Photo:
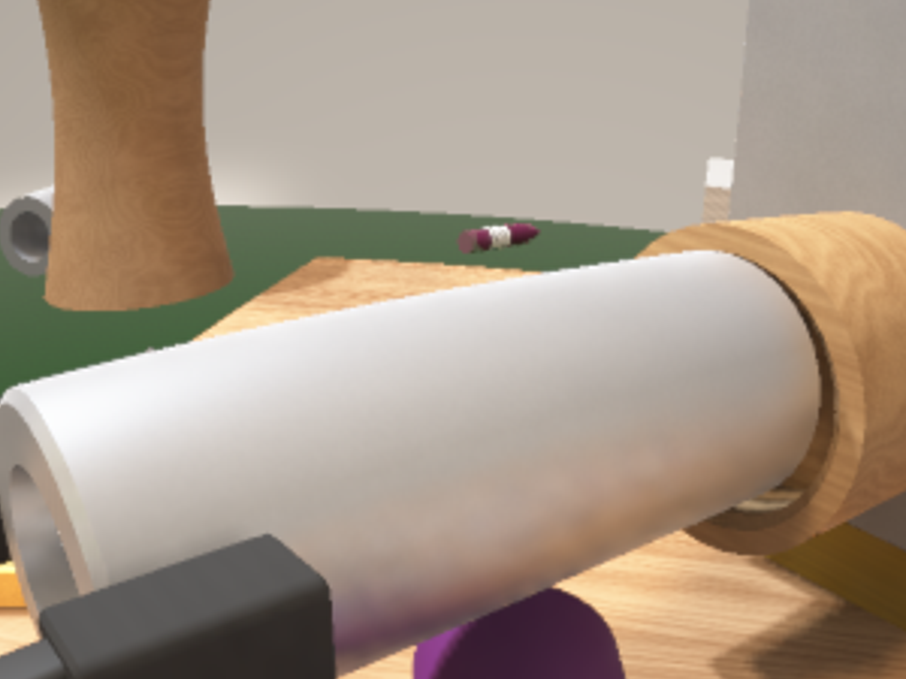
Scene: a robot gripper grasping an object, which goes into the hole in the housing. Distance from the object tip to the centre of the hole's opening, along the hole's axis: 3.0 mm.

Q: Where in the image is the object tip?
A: (713, 376)
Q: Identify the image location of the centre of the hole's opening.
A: (719, 393)
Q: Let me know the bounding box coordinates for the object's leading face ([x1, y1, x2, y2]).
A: [620, 251, 819, 498]
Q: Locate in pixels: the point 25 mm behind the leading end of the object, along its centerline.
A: (588, 412)
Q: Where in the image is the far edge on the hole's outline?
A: (633, 417)
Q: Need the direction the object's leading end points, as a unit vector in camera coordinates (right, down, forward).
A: [0.74, -0.30, 0.60]
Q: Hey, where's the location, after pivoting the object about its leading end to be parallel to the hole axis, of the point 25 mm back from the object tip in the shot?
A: (585, 412)
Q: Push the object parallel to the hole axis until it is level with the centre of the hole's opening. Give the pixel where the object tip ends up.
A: (726, 373)
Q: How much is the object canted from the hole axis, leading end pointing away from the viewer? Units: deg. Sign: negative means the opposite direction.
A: 1
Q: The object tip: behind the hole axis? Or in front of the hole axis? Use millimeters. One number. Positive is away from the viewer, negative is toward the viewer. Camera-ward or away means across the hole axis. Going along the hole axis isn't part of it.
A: -2.3
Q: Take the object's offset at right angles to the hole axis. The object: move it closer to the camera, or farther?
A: Farther
